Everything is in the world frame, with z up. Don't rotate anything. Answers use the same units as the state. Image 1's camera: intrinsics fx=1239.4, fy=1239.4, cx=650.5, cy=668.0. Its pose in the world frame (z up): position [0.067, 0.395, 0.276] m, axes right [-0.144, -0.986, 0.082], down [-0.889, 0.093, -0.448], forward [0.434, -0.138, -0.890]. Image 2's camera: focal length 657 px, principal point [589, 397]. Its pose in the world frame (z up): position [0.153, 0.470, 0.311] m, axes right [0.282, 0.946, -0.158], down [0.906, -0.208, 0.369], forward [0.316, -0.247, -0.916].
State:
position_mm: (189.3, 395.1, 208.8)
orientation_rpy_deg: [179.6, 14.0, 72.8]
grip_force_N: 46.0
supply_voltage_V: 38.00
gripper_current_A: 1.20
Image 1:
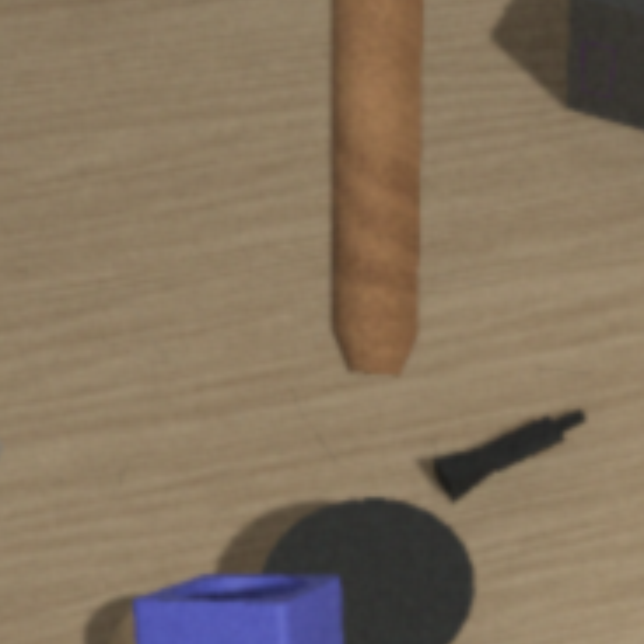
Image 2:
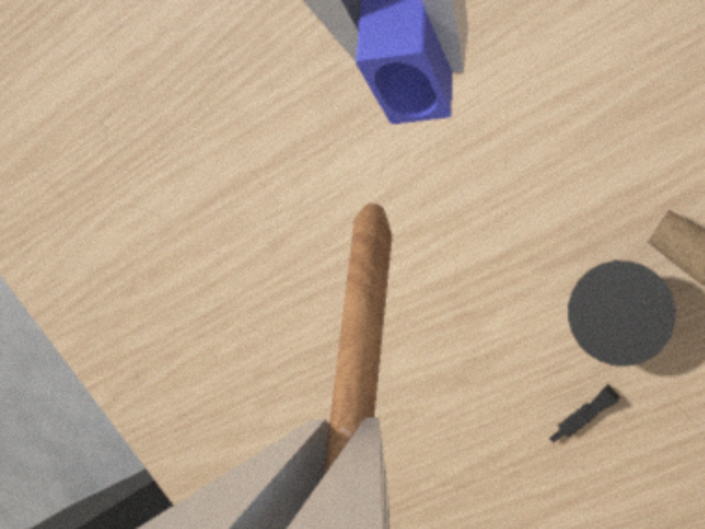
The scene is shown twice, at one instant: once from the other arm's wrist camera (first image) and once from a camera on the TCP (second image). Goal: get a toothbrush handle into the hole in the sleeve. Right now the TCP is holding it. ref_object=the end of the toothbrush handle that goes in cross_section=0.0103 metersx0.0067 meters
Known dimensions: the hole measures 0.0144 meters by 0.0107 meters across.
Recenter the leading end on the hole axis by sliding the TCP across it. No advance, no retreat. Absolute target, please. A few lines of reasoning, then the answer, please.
Now at (189.3, 395.1, 208.8)
Move by (-4.8, 12.0, 7.4)
x: 189.3 - 4.8 = 184.5
y: 395.1 + 12.0 = 407.1
z: 208.8 + 7.4 = 216.2
Answer: (184.5, 407.1, 216.2)
